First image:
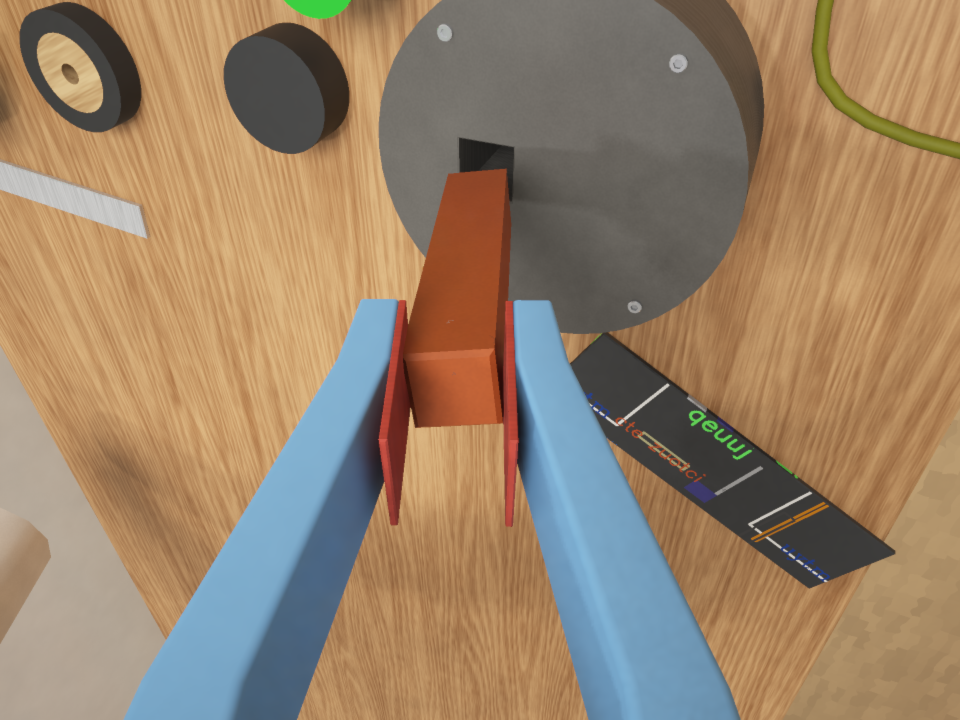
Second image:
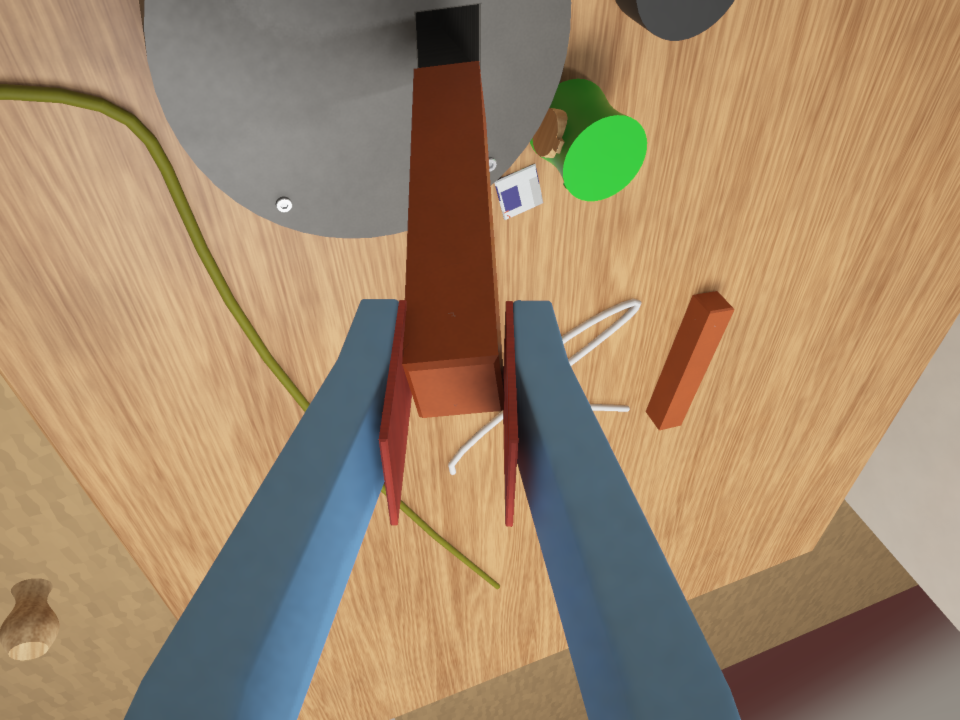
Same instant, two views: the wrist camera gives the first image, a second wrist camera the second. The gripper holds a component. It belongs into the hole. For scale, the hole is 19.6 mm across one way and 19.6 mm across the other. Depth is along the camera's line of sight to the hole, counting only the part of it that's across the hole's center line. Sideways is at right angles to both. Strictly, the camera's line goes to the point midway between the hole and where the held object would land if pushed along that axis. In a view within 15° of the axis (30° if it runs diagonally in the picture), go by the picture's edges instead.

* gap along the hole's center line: 24 mm
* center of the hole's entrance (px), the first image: (485, 170)
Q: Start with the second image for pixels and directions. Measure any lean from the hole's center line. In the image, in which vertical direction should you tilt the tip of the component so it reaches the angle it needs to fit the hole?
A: Down
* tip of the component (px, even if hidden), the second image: (450, 92)
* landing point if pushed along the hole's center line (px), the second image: (423, 57)
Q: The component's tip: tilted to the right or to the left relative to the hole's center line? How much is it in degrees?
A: right, 19°
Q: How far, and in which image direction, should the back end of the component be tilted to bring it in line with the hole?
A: 19° to the right
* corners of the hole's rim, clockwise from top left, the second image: (415, 13), (479, 4), (479, 70), (419, 80)
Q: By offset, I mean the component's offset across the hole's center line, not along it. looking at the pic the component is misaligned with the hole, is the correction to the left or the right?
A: to the right
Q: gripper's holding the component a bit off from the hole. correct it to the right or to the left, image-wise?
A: to the right
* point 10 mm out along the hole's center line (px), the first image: (474, 183)
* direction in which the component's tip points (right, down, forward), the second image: [-0.04, -0.79, 0.61]
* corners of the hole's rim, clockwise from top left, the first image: (458, 138), (513, 147), (511, 202), (459, 191)
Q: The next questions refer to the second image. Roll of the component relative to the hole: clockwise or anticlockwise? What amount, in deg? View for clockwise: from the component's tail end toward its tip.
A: anticlockwise, 8°
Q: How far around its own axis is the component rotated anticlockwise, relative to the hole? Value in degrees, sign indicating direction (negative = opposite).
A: 8
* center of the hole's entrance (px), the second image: (448, 43)
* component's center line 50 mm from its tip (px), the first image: (470, 270)
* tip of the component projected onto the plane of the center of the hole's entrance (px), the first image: (507, 165)
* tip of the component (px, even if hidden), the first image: (480, 197)
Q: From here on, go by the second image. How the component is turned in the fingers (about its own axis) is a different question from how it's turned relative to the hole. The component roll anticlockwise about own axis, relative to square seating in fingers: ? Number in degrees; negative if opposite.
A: 6
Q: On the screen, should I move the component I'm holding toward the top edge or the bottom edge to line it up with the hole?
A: top
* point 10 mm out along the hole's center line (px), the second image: (460, 56)
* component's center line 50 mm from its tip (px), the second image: (453, 211)
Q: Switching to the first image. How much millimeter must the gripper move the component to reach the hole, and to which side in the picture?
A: 5 mm to the left
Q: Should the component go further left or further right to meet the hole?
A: left
